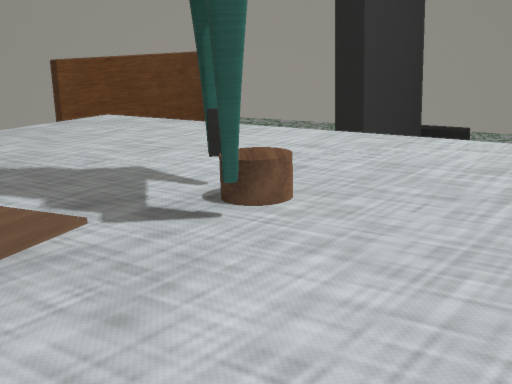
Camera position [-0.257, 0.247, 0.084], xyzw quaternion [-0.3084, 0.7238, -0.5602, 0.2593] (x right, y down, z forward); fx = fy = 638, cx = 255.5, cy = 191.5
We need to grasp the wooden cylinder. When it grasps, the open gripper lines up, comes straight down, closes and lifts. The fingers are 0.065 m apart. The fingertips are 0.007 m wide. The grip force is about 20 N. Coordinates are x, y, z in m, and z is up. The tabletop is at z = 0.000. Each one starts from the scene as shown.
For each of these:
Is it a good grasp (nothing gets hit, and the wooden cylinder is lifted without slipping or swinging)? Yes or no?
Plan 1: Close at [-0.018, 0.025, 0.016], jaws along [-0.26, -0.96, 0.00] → Yes
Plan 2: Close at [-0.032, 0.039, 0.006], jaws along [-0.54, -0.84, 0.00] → No
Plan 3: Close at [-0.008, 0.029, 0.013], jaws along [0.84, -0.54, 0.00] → Yes
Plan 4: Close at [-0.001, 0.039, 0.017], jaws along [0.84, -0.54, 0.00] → No
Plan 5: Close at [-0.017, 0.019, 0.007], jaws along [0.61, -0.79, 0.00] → Yes
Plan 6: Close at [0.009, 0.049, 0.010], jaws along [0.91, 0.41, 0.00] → No
